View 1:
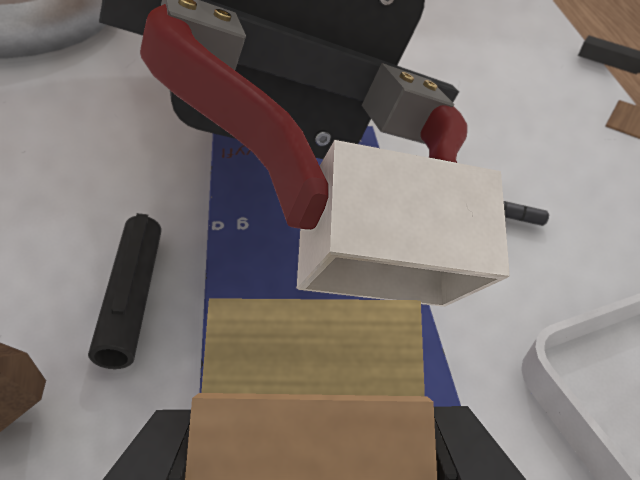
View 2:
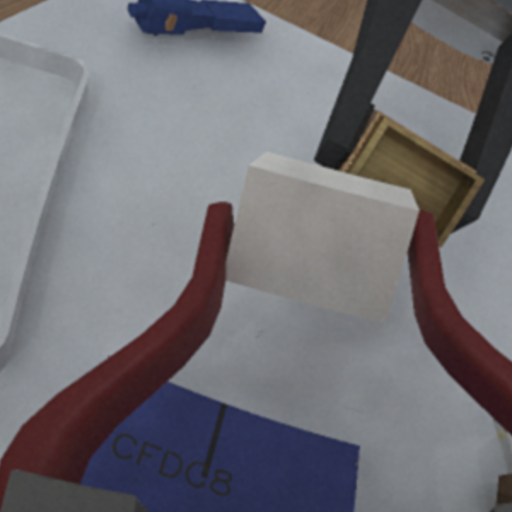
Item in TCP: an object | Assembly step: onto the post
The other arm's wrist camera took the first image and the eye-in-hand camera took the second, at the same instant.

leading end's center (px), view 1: (395, 284)
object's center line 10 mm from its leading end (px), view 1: (395, 228)
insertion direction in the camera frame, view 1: [-0.02, 0.95, -0.31]
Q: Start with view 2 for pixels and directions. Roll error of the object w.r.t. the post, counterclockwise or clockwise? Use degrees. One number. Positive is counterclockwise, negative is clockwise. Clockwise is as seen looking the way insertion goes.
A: 17
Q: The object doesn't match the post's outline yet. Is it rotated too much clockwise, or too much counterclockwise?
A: It's rotated too much counterclockwise.
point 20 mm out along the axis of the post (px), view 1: (319, 178)
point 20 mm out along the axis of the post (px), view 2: (428, 200)
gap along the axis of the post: 0.0076 m
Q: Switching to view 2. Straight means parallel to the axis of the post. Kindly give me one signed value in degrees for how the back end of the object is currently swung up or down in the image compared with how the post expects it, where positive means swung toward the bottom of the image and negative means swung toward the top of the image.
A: +2°
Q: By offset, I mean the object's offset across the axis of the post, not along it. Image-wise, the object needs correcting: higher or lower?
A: Higher
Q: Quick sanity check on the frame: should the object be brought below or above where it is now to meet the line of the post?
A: Above
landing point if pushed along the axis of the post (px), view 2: (325, 213)
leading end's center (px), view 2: (325, 221)
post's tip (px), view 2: (413, 184)
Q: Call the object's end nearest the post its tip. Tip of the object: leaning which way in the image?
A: Right
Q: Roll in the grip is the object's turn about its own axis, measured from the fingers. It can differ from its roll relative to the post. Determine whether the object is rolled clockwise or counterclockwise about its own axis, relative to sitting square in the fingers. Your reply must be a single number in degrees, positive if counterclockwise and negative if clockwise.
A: -12
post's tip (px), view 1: (316, 312)
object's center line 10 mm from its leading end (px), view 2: (321, 234)
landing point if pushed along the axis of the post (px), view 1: (397, 329)
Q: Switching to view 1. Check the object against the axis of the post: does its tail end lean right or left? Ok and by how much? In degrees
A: 1° right
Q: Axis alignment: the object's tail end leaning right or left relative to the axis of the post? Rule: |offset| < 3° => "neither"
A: neither
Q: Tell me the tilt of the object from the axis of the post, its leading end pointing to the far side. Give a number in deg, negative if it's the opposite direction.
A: -3
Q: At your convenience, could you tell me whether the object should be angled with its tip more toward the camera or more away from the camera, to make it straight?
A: Away
